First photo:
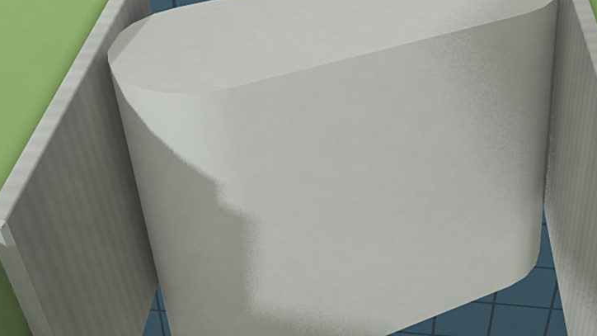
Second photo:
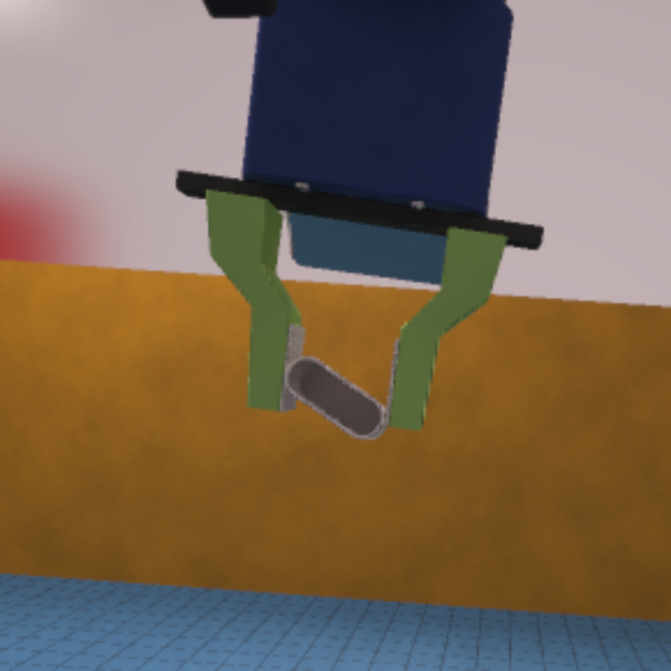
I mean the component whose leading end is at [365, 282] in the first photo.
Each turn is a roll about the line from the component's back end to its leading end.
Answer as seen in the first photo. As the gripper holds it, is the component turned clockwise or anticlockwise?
anticlockwise
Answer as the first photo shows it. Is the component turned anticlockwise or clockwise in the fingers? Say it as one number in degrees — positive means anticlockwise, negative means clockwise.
+27
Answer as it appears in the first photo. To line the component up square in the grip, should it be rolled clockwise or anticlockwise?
clockwise
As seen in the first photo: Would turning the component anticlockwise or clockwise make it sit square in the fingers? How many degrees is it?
clockwise, 27 degrees
